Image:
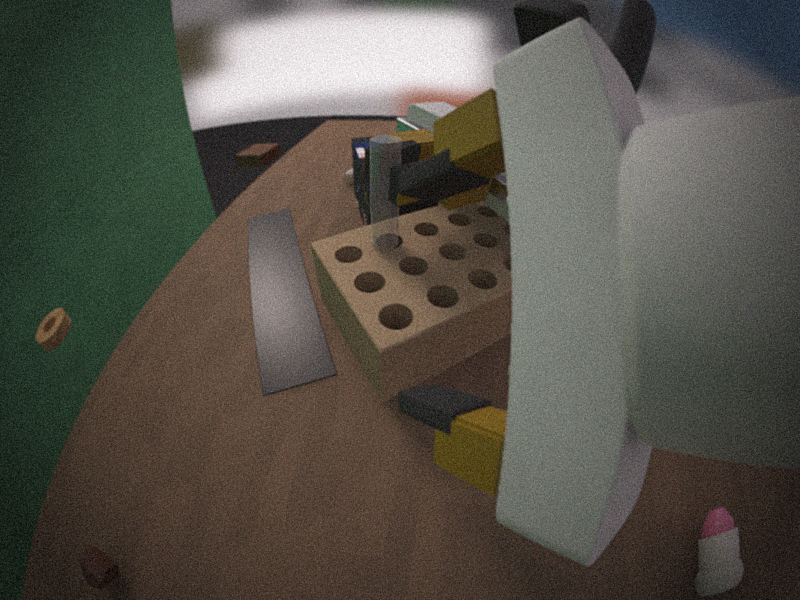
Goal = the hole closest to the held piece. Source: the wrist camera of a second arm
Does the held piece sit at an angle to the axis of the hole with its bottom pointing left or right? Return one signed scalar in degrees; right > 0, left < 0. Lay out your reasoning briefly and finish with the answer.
Bottom at [384, 243]
50 mm back along its center line: [385, 149]
If it were straight, that would be at [383, 151]
The difference has a component of 1.7 px right
At about 2.32 px/mm, that's 1.7 / 2.32 = 0.7 mm
Its top leans asin(0.7 / 50) = 1° that way, so its bottom points left
So: -1
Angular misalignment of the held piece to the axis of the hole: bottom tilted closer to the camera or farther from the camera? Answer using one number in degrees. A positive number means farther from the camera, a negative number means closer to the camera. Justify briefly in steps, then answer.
If it were straight, the held piece would be seen about 54° from end-on
It's seen about 56° from end-on
Its top leans 56 - 54 = 2° farther from the camera, so its bottom points closer to the camera
So: -2
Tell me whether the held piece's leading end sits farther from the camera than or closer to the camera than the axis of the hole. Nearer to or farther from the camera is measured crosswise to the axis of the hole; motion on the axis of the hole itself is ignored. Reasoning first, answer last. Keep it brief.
Bottom at [384, 243], hole at [389, 240]
Gap along the axis ≈ 0.4 mm
Pushed straight in, it lands at [384, 244]
Its miss has a component of 3.8 px closer to the camera
Scale that way ≈ 1.11 px/mm
Offset = 3.8 / 1.11 = 3.4 mm
So: Closer
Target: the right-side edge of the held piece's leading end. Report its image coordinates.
[396, 244]
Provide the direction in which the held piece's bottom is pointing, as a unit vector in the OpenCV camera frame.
[-0.04, 0.72, 0.69]
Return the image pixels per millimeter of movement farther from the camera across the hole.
1.1
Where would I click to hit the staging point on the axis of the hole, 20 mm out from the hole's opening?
[389, 207]
